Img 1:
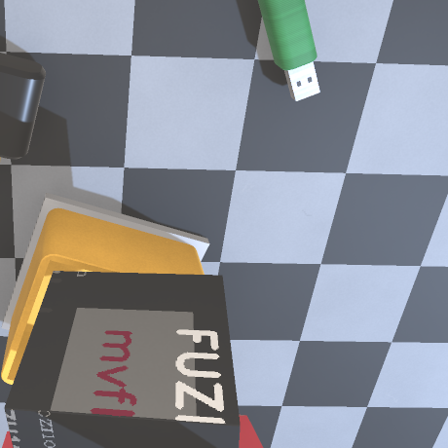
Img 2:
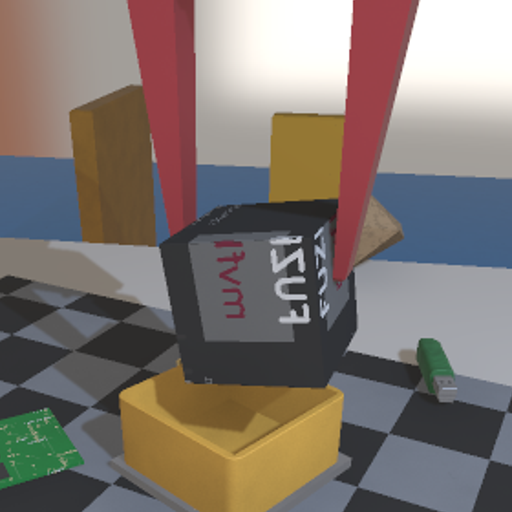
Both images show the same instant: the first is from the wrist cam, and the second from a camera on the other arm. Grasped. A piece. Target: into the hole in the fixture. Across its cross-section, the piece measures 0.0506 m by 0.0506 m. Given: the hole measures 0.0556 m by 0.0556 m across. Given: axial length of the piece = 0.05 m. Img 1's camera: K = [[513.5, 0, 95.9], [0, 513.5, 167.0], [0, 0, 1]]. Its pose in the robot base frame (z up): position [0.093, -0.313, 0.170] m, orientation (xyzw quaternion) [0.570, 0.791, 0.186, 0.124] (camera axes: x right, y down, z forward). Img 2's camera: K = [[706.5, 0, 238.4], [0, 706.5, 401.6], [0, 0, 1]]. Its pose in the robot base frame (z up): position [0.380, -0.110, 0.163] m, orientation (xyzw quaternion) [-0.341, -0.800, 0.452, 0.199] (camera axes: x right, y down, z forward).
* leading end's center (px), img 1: (139, 336)
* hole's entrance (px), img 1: (103, 342)
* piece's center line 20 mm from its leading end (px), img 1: (134, 387)
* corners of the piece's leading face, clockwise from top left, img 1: (53, 270), (222, 274), (218, 397), (69, 388)
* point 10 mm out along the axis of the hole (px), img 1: (104, 364)
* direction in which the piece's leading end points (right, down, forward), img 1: [0.14, -0.43, 0.89]
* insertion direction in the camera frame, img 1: [-0.02, -0.43, 0.90]
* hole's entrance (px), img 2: (231, 393)
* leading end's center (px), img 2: (275, 355)
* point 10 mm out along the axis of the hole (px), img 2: (232, 369)
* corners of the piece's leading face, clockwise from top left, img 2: (235, 328), (358, 328), (325, 388), (185, 383)
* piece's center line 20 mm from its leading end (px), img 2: (269, 303)
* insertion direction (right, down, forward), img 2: [-0.01, 0.86, 0.51]
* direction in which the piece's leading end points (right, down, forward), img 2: [0.14, 0.88, 0.45]
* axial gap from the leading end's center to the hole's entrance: 11.9 mm
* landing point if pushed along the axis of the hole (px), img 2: (274, 383)
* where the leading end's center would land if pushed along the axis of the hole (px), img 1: (136, 311)
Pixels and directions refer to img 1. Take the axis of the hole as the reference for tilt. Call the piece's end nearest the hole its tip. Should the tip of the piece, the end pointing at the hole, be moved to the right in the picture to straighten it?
No
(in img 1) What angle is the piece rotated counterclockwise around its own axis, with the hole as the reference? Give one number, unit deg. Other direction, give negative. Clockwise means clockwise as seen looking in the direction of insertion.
23
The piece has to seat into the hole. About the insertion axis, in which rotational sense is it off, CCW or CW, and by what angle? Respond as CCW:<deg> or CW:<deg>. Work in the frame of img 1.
CCW:23
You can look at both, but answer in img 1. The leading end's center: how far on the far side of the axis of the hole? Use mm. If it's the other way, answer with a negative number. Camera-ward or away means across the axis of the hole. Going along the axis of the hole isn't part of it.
-12.9
